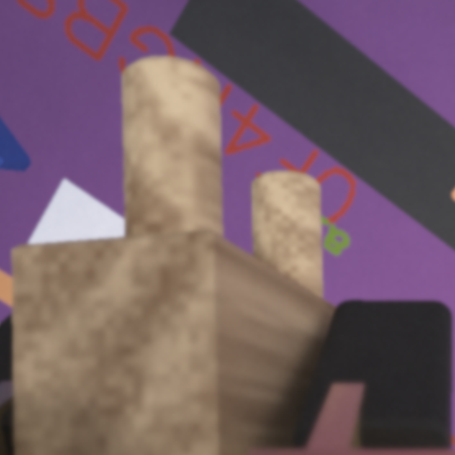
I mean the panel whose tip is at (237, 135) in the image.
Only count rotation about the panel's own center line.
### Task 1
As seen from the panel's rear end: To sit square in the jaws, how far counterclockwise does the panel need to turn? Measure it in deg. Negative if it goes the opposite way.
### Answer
-9
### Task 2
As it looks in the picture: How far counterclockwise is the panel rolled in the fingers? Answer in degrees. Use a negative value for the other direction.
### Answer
9
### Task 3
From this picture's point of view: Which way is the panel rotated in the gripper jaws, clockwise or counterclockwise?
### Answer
Counterclockwise
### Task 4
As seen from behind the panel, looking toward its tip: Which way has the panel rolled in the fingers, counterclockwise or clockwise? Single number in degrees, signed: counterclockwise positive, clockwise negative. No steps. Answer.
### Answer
9
